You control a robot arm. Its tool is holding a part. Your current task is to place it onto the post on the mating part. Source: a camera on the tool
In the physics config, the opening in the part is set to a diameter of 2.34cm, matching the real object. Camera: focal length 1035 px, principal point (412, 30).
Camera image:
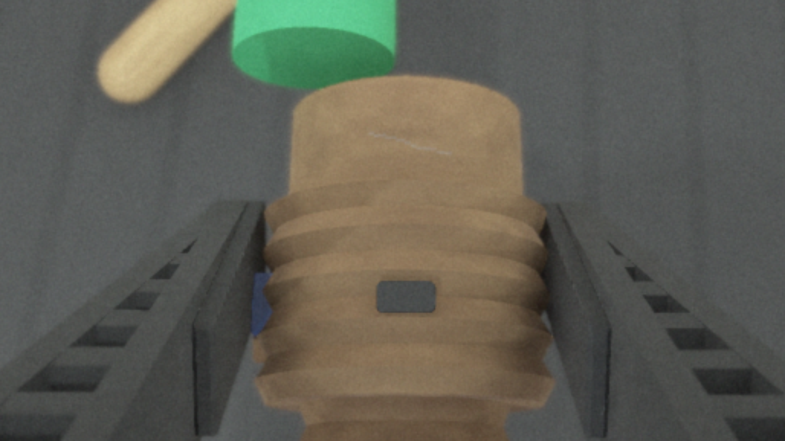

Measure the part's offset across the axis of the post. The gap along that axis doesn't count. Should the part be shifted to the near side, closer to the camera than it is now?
Yes
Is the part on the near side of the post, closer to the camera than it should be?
No
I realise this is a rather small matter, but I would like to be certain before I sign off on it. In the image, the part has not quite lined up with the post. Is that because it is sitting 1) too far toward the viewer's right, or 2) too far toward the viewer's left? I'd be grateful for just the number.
1
